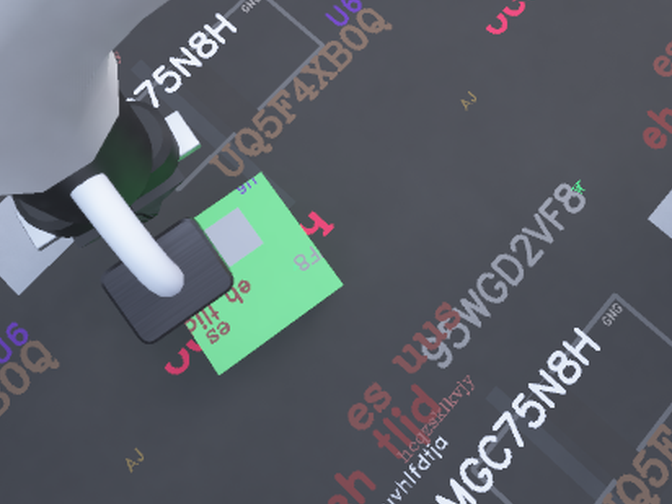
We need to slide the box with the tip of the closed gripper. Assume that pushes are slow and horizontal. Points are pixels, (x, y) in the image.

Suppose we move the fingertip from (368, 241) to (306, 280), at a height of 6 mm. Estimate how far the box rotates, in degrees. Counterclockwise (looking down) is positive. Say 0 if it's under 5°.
-10
